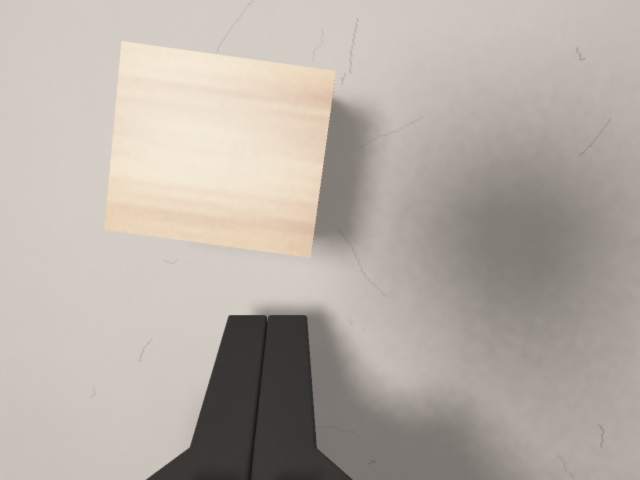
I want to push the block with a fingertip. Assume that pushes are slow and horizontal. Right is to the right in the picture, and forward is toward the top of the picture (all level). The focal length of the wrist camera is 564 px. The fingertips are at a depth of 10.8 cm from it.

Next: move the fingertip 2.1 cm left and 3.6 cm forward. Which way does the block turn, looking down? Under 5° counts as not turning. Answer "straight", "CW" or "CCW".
CW

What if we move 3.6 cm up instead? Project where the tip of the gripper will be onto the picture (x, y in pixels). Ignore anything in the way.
(245, 450)
